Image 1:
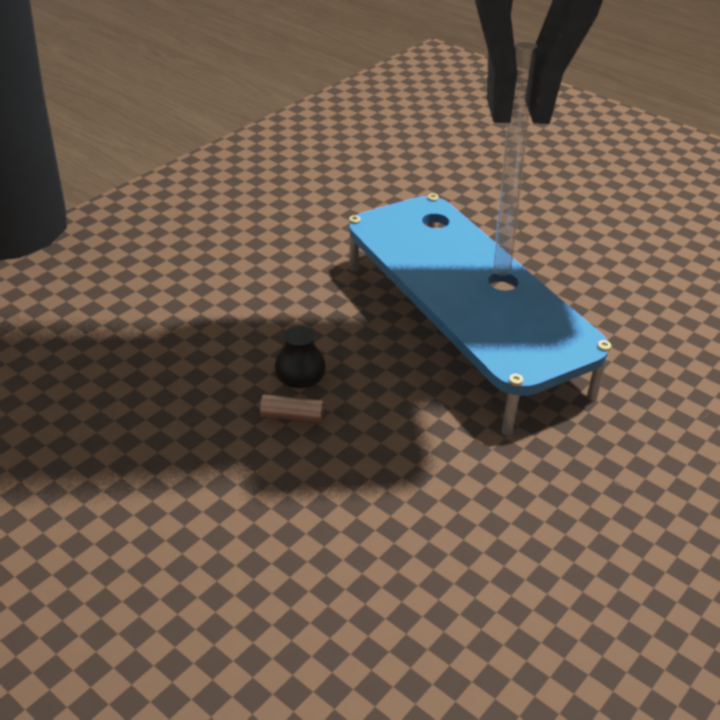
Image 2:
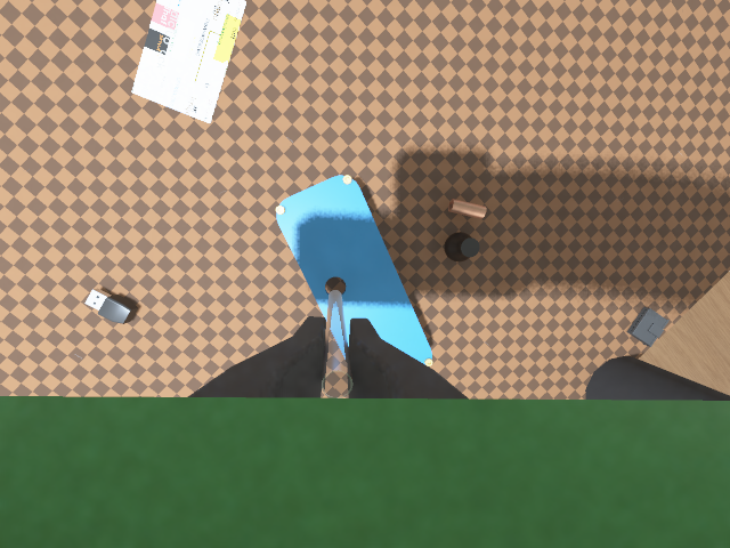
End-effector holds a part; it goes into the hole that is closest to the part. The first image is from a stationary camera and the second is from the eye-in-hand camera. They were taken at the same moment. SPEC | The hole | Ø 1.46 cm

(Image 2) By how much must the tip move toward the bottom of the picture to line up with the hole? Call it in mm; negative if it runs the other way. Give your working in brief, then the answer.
Tip at [335, 296], hole at [335, 287]
Gap along the axis ≈ 2.1 mm
Pushed straight in, it lands at [335, 295]
Its miss has a component of 8.4 px toward the bottom of the picture
Scale that way ≈ 1.42 px/mm
Offset = 8.4 / 1.42 = 5.9 mm
So: -5.9

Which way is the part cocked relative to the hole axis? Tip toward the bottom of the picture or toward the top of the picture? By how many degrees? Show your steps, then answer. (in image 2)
Tip at [335, 296]
50 mm back along its center line: [335, 319]
If it were straight, that would be at [333, 316]
The difference has a component of 3.0 px toward the bottom of the picture
At about 1.92 px/mm, that's 3.0 / 1.92 = 1.6 mm
Its back end leans asin(1.6 / 50) = 2° that way, so its tip points toward the top of the picture
So: up, 2 deg

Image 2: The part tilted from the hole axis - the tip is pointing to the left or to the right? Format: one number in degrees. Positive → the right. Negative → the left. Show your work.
Tip at [335, 296]
50 mm back along its center line: [335, 319]
If it were straight, that would be at [333, 316]
The difference has a component of 2.3 px to the right
At about 1.98 px/mm, that's 2.3 / 1.98 = 1.2 mm
Its back end leans asin(1.2 / 50) = 1° that way, so its tip points to the left
So: -1
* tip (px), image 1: [502, 270]
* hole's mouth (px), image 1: [503, 281]
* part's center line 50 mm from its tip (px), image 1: [511, 178]
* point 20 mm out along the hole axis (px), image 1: [508, 246]
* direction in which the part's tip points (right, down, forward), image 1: [0.00, 0.78, 0.63]
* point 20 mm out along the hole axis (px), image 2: [335, 292]
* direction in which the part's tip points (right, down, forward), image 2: [-0.11, -0.15, 0.98]
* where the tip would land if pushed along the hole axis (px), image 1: [501, 274]
